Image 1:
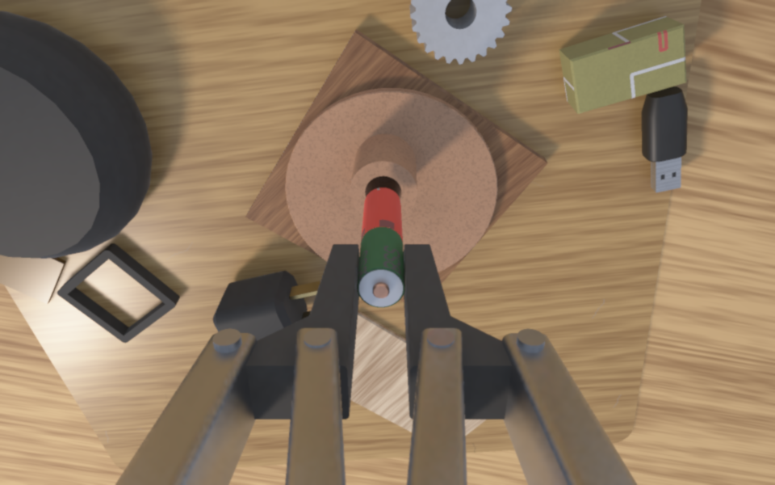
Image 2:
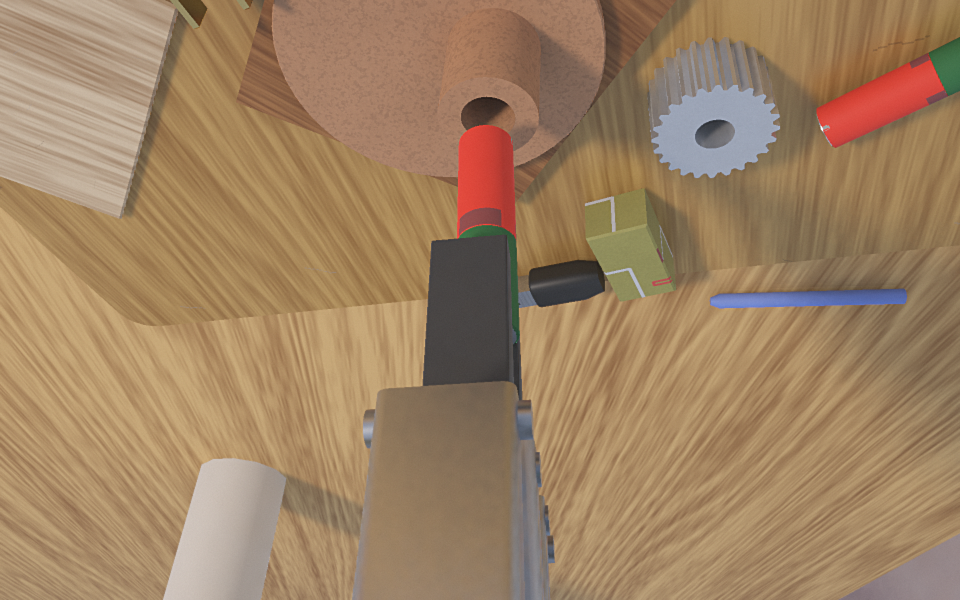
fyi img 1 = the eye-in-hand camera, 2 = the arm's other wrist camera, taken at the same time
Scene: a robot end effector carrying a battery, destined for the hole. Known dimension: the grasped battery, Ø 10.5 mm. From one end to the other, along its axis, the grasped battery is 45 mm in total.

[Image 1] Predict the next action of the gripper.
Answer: Tilt the battery's tail end 4° further from the camera, pivoting on its tip. Then push it straight in.
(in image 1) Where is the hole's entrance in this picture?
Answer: [383, 192]
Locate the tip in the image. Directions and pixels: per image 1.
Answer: [382, 204]
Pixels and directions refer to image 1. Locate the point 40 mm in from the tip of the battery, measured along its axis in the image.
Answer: [381, 278]
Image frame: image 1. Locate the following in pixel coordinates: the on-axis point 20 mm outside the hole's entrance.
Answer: [381, 226]
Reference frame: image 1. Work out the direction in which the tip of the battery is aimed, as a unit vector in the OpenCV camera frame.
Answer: [0.00, -0.47, 0.88]
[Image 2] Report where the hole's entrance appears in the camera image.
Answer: [488, 118]
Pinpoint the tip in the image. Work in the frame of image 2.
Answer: [485, 144]
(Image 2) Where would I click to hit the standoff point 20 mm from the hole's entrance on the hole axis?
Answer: [481, 192]
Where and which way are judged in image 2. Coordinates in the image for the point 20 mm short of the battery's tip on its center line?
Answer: [486, 223]
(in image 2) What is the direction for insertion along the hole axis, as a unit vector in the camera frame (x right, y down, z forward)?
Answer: [0.07, -0.82, 0.57]
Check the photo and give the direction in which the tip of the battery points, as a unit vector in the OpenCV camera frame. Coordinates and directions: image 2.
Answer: [0.00, -0.83, 0.56]
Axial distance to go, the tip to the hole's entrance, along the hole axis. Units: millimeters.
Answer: 7 mm
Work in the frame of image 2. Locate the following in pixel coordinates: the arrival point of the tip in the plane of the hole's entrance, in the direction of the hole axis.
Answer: [488, 118]
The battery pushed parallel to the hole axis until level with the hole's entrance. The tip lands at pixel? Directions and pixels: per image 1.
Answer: [383, 192]
